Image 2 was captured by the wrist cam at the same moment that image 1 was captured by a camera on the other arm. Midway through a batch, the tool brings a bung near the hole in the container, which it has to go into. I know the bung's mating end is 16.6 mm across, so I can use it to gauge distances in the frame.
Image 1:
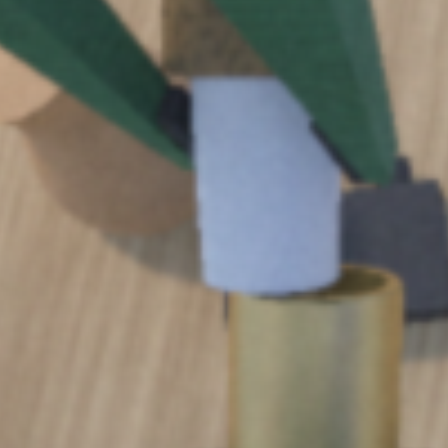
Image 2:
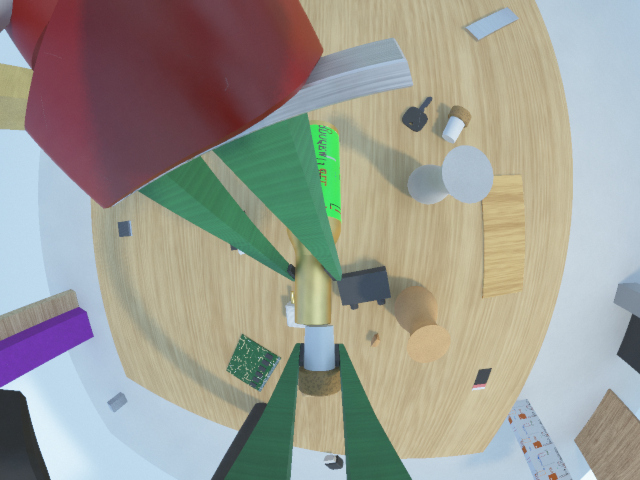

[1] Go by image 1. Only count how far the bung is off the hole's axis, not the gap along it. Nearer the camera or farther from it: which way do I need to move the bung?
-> Farther from it.
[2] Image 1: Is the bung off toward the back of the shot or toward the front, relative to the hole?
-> Toward the front
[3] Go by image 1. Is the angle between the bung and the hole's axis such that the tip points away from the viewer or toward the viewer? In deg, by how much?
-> away, 1 degree
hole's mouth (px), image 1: [316, 280]
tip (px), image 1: [270, 277]
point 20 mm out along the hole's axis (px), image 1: [317, 108]
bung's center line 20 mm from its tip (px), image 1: [266, 102]
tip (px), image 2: [319, 325]
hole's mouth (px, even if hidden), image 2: [312, 323]
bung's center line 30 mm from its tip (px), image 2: [319, 378]
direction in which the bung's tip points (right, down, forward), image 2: [-0.01, -0.97, 0.25]
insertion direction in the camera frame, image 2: [0.01, -0.98, 0.22]
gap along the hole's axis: 0.9 mm
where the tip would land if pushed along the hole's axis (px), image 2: [319, 324]
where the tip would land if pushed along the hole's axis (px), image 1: [270, 284]
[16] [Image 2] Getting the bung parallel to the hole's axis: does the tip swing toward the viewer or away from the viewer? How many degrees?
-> toward, 2 degrees
